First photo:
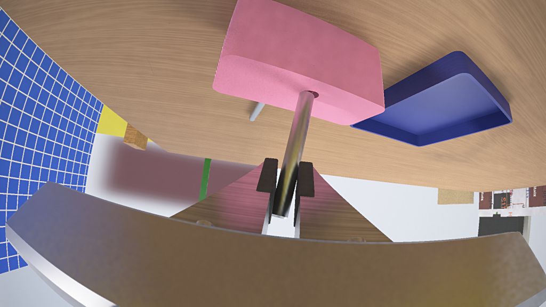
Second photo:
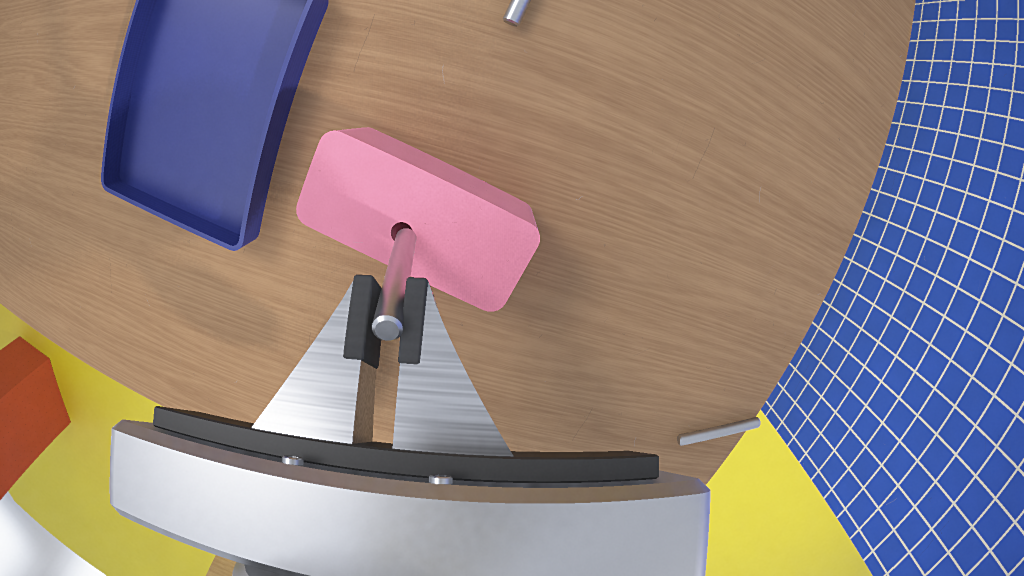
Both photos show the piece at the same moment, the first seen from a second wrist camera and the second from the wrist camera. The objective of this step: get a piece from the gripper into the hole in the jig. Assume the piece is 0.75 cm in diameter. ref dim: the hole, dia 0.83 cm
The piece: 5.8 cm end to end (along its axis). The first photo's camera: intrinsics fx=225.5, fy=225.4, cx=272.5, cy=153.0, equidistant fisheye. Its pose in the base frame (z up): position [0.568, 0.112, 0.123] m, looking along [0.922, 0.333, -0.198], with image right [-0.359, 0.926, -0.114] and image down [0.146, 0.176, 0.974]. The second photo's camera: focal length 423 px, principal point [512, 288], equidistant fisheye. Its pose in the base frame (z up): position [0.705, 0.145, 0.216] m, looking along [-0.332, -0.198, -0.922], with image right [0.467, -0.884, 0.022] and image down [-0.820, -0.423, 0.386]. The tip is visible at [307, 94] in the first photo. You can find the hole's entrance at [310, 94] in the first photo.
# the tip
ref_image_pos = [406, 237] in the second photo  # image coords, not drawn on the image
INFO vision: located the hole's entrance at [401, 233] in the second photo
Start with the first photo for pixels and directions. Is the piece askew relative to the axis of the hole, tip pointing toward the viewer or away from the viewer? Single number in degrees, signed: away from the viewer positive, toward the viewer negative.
+6

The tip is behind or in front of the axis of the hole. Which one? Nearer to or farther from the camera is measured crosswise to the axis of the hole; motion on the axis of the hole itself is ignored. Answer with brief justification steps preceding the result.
The first photo: tip at [307, 94], hole at [310, 94]
The second photo: tip at [406, 237], hole at [401, 233]
Let g be the gap along the axis, d the offset away from the first photo's camera, and s the offset to the right in the first photo
s ≈ -1.7 mm
In the first photo it looks -0.1 mm out along the axis: 0.89 g + 0.46 d = -0.1
In the second photo it looks 0.1 mm out along the axis: 0.35 g - 0.68 d + 0.64 s = 0.1
Solving: g = 0.6 mm, d = -1.4 mm
So: in front

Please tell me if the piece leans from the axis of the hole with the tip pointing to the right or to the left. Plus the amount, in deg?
right, 7°
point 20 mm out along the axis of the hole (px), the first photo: [307, 133]
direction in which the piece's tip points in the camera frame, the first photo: [0.24, -0.93, 0.29]
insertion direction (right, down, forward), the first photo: [0.11, -0.97, 0.20]
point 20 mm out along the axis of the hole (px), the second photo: [387, 250]
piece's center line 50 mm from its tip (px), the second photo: [390, 312]
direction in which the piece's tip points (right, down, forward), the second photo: [-0.14, -0.48, 0.87]
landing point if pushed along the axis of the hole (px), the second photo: [406, 236]
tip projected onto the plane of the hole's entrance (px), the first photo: [307, 93]
